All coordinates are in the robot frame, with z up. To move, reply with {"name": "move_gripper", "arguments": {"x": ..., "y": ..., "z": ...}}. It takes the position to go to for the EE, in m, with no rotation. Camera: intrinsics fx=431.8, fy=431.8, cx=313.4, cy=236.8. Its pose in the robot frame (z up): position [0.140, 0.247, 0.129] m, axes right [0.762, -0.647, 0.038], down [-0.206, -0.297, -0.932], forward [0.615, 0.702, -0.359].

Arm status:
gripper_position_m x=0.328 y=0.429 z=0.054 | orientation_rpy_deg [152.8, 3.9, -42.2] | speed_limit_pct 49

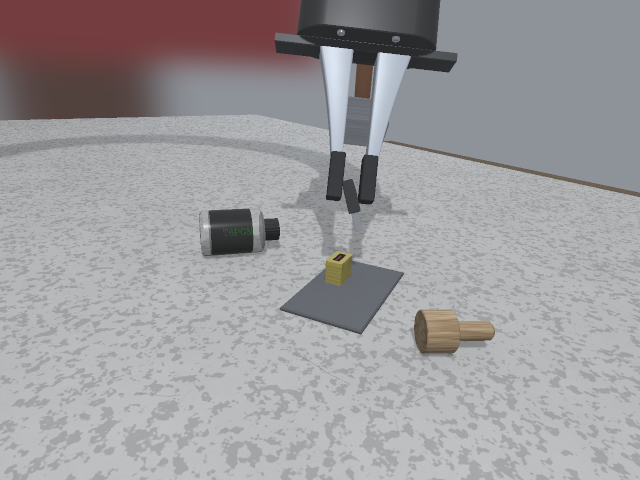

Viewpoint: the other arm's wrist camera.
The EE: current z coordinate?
0.054
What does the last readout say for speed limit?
49%
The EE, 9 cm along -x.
{"name": "move_gripper", "arguments": {"x": 0.238, "y": 0.429, "z": 0.054}}
